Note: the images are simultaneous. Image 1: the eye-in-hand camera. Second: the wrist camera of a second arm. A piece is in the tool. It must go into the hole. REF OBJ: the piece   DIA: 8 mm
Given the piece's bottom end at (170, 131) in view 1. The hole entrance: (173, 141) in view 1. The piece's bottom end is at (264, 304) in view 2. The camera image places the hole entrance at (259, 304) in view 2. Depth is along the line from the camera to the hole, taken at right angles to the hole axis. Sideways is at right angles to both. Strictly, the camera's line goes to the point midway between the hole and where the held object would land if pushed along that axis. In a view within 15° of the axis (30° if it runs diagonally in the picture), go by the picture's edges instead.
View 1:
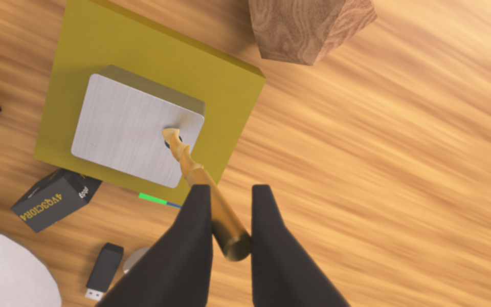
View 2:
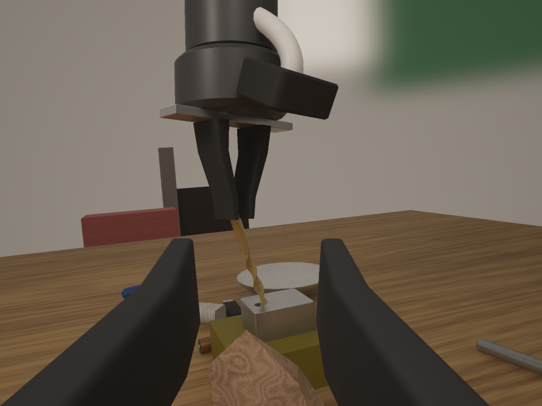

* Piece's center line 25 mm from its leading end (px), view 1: (182, 152)
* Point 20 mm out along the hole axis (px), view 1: (167, 159)
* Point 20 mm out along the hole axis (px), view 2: (257, 281)
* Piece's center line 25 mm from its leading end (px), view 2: (255, 277)
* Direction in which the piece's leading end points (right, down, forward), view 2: [0.28, 0.91, 0.30]
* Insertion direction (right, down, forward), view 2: [0.06, 0.99, 0.09]
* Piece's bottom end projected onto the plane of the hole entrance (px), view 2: (264, 305)
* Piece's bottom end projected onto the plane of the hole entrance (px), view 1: (170, 130)

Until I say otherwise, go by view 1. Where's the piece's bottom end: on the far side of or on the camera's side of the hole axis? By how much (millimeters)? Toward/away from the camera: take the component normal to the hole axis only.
5 mm to the camera's side

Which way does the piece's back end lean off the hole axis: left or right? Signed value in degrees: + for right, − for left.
17

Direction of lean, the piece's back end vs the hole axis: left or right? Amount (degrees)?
17° right

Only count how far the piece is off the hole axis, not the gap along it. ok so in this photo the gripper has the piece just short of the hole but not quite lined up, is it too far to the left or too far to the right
too far to the left

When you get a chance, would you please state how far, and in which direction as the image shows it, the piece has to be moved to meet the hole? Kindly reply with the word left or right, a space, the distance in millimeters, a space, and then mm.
right 3 mm

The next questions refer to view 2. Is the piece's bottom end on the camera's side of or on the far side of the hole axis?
Camera's side

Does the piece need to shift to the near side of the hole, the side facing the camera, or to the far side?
far
